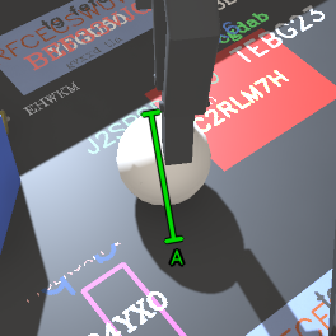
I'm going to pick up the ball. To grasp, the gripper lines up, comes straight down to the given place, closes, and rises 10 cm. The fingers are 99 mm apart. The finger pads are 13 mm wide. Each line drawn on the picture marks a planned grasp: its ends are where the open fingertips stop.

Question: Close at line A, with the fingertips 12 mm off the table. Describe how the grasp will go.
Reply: It's held firmly, and lifts cleanly.
